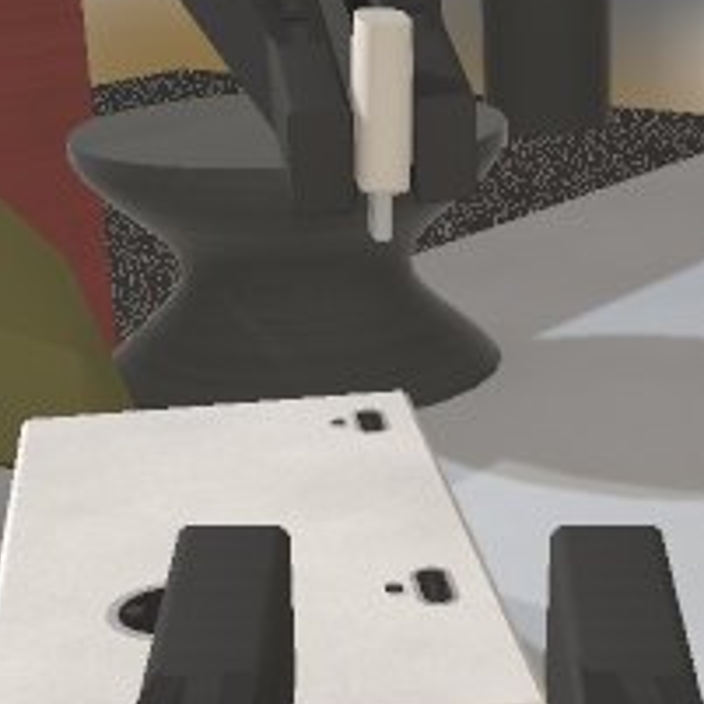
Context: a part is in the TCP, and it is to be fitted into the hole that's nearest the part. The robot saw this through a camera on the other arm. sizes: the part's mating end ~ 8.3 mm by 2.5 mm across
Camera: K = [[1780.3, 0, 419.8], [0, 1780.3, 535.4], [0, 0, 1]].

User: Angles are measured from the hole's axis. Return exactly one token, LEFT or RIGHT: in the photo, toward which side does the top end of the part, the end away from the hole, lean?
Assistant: RIGHT
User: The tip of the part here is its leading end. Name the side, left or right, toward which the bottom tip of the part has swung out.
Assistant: left
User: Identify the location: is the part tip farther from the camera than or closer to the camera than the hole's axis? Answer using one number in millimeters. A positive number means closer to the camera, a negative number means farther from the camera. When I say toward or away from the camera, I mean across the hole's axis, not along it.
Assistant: -3.0
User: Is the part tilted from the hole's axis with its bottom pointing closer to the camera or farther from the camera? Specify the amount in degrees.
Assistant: 1° farther
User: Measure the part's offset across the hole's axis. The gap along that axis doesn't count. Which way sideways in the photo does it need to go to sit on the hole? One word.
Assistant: left
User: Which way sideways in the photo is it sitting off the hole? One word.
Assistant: right
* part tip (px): (379, 234)
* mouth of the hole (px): (370, 421)
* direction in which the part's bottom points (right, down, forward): [-0.02, 0.91, 0.40]
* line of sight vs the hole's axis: 71°
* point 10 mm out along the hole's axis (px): (367, 351)
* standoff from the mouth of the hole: 25.3 mm
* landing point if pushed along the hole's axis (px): (387, 413)
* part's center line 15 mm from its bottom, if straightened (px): (375, 121)
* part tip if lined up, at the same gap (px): (362, 240)
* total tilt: 3°
